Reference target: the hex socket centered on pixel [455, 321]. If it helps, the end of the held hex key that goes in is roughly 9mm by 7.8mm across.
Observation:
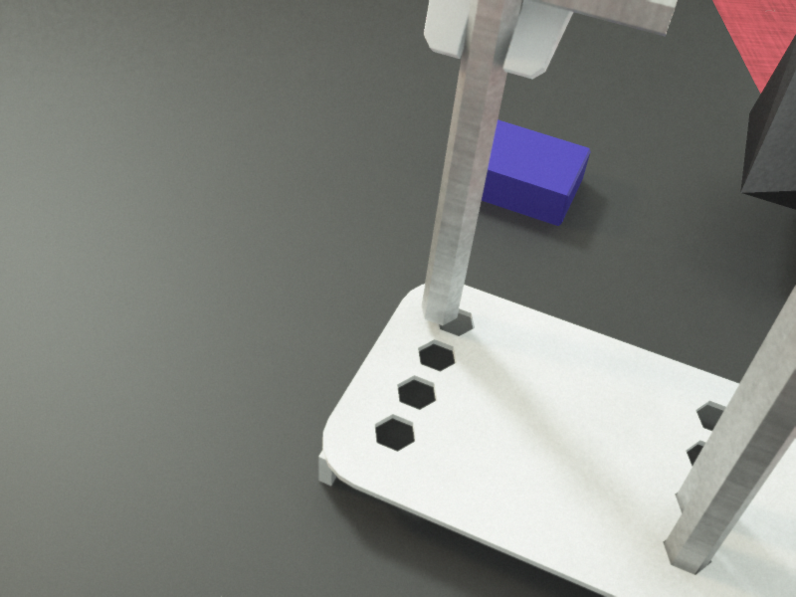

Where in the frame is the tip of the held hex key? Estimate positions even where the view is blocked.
[438, 313]
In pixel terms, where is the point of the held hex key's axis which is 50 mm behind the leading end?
[471, 135]
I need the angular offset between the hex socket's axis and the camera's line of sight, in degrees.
42.7°
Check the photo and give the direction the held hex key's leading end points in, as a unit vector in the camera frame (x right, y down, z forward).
[-0.10, 0.72, 0.69]
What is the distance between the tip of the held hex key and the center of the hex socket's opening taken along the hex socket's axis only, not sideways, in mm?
1.9 mm
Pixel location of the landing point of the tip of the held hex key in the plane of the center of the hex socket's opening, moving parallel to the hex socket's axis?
[437, 318]
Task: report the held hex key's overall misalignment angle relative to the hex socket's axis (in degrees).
2.5°
